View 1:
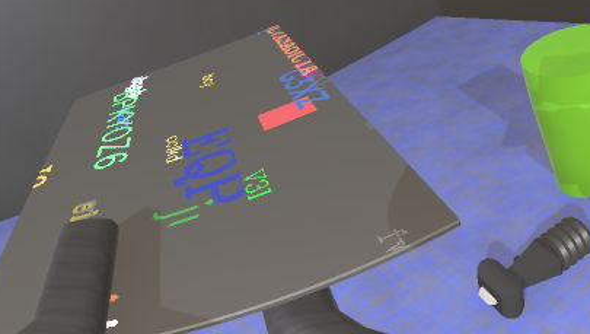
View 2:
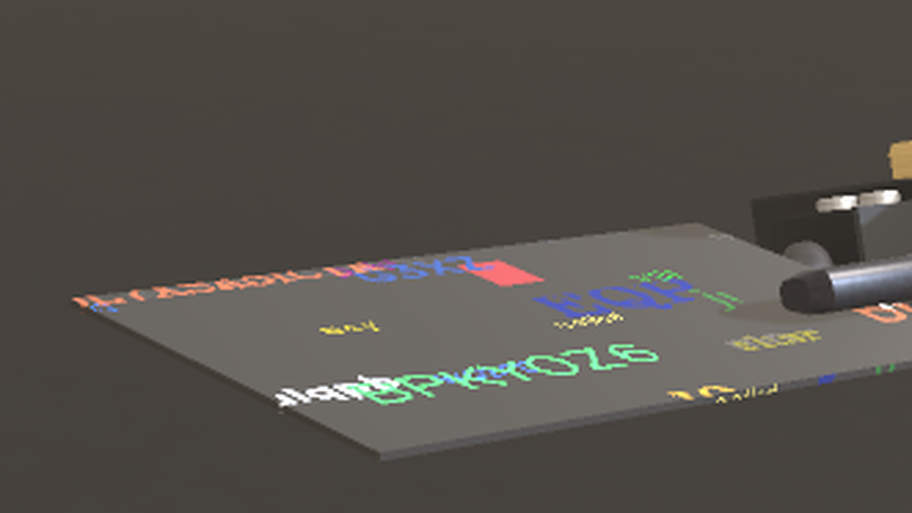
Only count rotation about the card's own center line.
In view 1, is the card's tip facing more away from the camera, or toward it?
away
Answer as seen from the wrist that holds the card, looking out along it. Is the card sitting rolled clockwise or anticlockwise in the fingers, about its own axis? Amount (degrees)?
anticlockwise, 20°
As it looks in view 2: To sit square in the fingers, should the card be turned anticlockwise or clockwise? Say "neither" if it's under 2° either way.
anticlockwise
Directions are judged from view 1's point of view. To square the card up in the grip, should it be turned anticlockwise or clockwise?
clockwise
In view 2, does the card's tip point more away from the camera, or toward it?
toward
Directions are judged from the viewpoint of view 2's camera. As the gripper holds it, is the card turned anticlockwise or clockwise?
clockwise
